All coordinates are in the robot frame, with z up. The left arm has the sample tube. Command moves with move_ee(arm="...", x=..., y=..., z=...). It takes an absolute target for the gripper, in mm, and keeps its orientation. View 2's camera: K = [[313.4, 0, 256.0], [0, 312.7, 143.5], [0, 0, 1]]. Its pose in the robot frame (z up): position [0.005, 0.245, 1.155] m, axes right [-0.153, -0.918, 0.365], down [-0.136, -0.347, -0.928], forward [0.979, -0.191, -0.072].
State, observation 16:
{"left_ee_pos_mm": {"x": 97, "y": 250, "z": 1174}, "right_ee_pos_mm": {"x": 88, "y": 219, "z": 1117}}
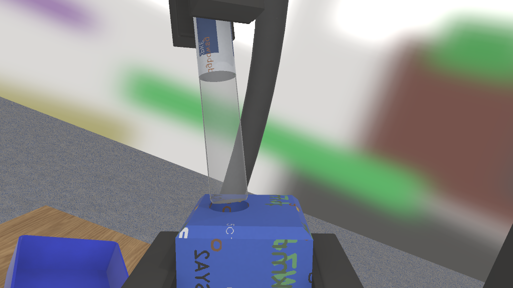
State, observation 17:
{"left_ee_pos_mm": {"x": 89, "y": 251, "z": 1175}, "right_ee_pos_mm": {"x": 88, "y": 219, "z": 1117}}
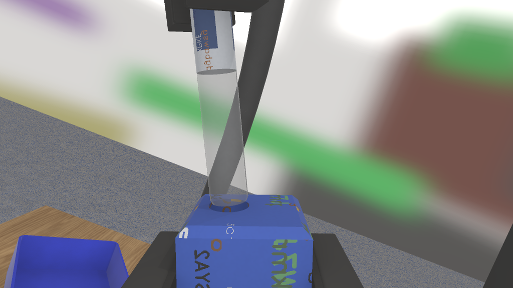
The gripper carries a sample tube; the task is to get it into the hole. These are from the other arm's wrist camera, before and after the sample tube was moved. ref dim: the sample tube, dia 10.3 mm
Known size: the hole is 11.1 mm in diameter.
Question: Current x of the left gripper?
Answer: 89 mm
